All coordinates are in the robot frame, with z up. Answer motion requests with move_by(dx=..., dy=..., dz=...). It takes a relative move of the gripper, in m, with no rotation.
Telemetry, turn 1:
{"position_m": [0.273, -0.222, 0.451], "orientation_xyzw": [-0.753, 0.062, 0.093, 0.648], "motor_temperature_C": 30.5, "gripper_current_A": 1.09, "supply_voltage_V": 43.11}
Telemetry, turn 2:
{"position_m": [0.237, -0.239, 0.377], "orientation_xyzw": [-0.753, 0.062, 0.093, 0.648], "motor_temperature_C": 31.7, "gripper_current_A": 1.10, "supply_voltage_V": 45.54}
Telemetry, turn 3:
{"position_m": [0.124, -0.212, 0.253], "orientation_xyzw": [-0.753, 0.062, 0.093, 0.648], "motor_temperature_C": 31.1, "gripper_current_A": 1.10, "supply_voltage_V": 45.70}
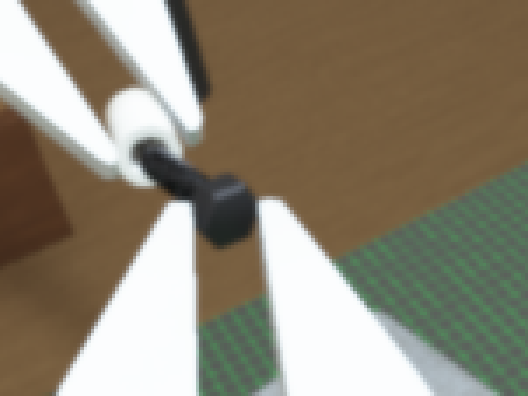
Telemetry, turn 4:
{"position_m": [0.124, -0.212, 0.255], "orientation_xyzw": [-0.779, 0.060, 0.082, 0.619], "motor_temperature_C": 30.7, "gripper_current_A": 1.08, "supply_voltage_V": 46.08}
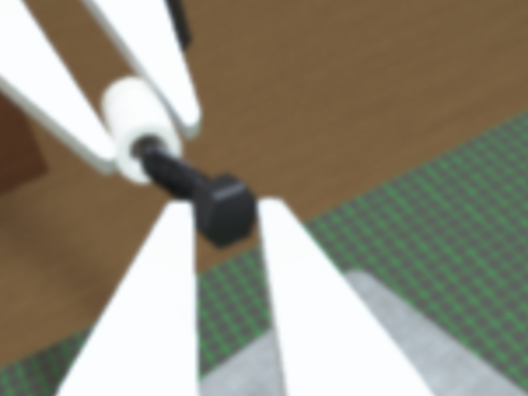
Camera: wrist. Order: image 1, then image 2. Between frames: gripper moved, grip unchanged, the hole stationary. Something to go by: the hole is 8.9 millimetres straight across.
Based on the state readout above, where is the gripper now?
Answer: [0.124, -0.212, 0.255]
